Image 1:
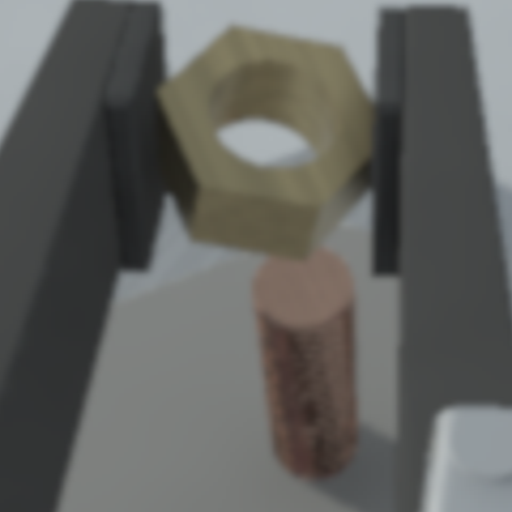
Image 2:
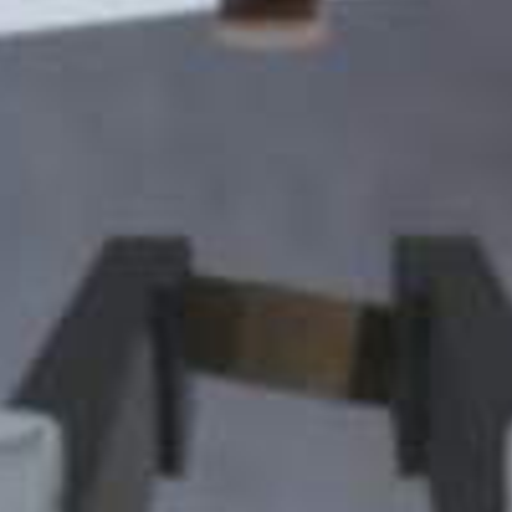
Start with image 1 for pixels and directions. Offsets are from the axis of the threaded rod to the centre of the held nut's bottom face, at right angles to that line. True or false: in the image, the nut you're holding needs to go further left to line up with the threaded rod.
False
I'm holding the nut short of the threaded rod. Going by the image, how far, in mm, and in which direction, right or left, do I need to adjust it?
2.8 mm, right
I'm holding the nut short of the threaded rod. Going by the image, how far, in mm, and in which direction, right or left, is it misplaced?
2.8 mm, left
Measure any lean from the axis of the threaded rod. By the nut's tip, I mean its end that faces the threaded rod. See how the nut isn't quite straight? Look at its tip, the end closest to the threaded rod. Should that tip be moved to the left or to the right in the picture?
Right
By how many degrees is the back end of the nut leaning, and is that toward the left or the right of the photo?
11°, toward the right.
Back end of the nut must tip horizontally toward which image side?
Left
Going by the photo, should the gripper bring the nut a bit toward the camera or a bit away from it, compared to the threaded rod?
A bit away from the camera, 1.7 mm.
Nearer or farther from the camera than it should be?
nearer
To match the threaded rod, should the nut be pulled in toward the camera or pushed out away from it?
Pushed out
